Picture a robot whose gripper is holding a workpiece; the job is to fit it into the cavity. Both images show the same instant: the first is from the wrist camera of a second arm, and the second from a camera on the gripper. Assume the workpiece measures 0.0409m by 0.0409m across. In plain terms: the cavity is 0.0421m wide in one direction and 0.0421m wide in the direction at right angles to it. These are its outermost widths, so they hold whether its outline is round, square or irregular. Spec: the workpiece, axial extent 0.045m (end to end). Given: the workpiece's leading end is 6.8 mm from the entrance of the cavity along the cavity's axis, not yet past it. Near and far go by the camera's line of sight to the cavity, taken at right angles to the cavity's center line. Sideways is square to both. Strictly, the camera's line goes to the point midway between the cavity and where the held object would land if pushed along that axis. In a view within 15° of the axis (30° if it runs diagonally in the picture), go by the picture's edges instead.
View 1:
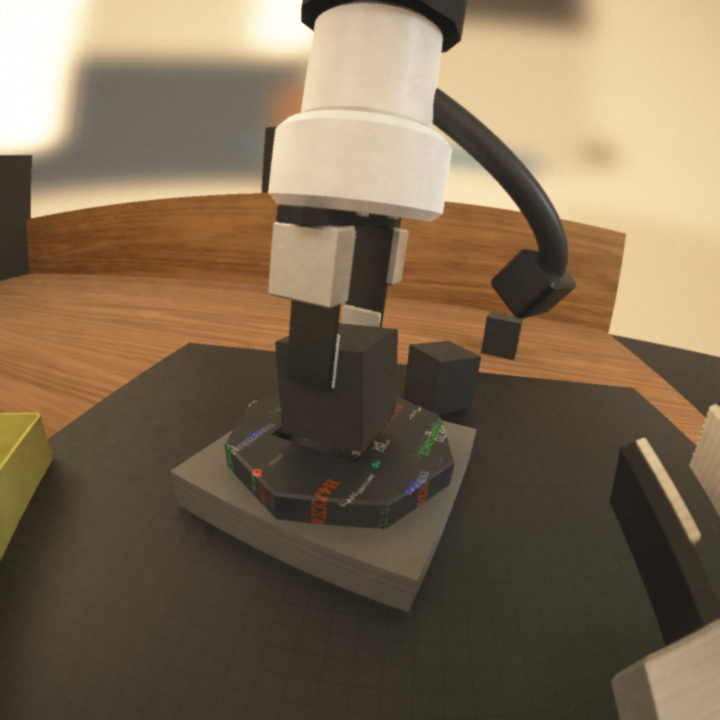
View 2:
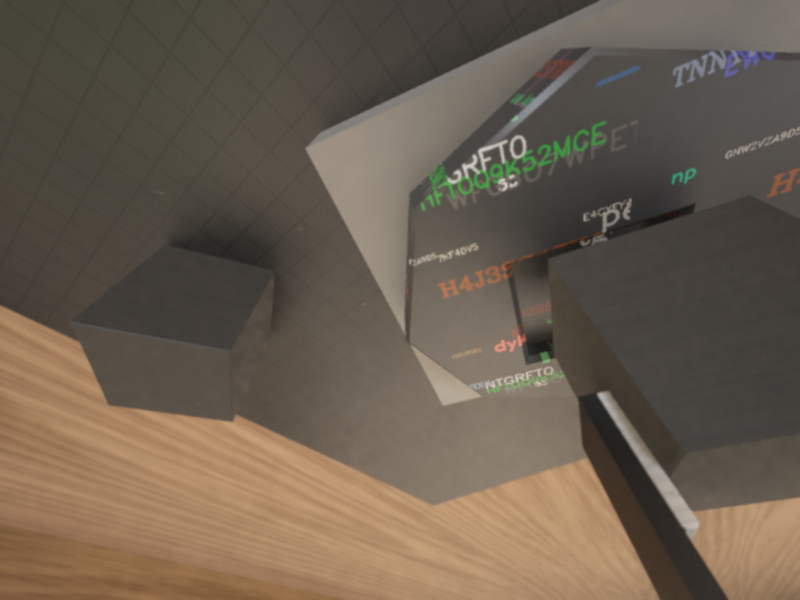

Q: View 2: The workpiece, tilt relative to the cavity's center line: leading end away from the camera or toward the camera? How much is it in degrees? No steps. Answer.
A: 4 degrees toward
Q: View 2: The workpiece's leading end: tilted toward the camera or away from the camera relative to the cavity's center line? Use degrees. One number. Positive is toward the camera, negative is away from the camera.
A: 4
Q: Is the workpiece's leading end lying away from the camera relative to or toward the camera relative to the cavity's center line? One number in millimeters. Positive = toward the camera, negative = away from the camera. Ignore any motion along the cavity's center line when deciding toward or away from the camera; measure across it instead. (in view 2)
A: 3.4
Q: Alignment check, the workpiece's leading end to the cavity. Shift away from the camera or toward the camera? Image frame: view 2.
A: away
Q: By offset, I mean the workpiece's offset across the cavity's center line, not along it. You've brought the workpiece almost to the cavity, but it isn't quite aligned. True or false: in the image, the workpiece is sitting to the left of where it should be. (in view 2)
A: False
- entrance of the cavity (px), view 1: [333, 427]
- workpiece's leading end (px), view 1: [341, 423]
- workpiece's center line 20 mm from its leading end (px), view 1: [340, 385]
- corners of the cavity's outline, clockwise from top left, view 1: [276, 433], [318, 401], [387, 420], [353, 459]
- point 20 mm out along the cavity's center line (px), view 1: [335, 391]
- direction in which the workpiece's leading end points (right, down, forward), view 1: [0.00, 0.95, 0.32]
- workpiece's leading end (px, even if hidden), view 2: [629, 291]
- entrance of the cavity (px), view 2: [594, 300]
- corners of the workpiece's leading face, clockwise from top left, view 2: [549, 258], [744, 197], [695, 317], [554, 352]
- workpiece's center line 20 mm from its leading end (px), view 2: [684, 350]
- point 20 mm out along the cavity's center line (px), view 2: [635, 349]
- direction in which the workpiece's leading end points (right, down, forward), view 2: [-0.05, -0.67, 0.74]
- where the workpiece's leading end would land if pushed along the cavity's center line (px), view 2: [615, 276]
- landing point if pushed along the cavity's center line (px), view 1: [340, 435]
